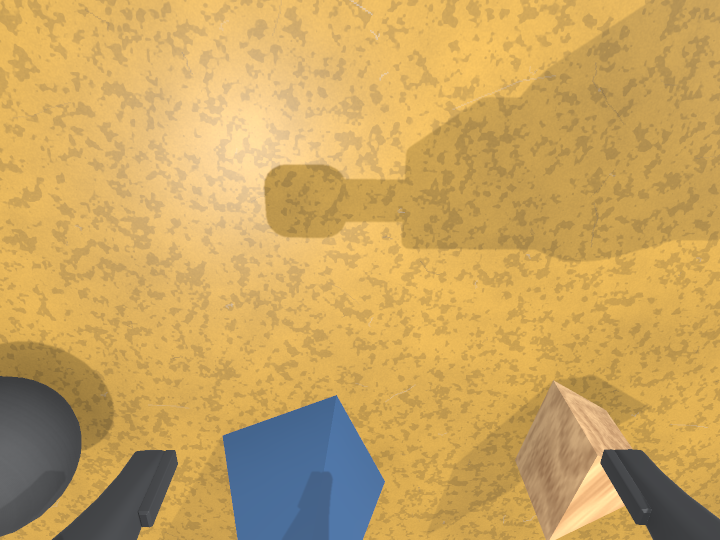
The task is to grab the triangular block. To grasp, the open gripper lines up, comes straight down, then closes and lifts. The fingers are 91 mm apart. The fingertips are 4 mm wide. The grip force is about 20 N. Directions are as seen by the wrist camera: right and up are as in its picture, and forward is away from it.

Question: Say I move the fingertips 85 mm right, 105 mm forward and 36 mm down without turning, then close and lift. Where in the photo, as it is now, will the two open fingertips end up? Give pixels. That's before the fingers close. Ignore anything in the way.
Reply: (468, 447) and (680, 447)

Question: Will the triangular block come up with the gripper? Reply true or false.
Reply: true
